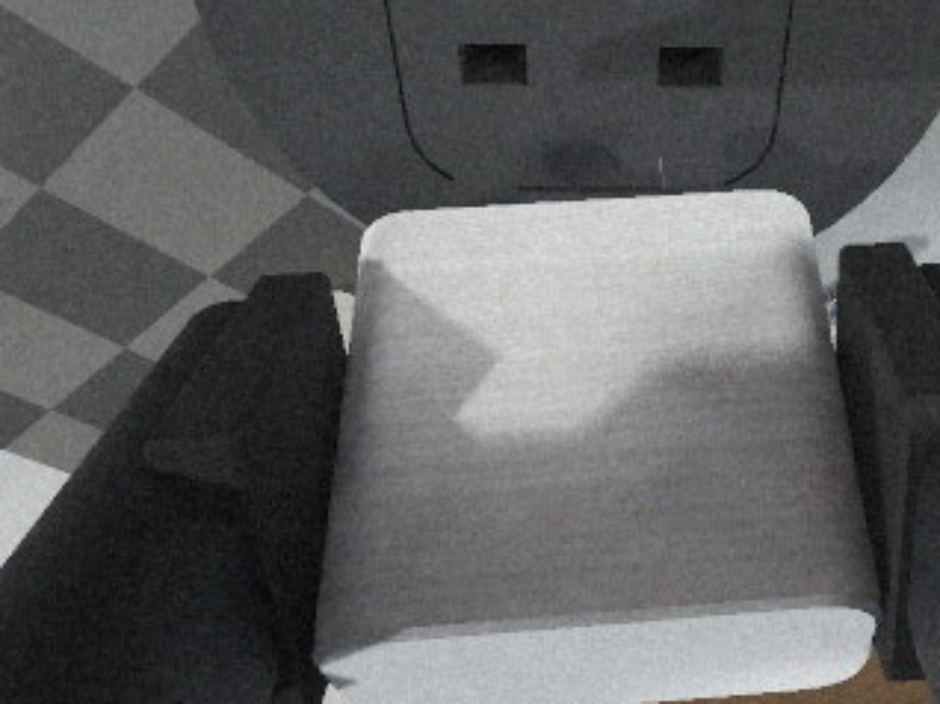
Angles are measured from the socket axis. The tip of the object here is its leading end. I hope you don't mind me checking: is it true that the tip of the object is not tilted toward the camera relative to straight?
No
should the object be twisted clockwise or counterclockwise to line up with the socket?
clockwise
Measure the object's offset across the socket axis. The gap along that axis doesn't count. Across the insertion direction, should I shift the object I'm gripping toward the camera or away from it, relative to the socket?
I should shift it toward the camera.
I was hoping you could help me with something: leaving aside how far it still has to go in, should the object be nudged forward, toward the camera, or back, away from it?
forward
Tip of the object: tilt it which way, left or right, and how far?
2° to the right
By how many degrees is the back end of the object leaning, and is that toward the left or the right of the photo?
2°, toward the right.
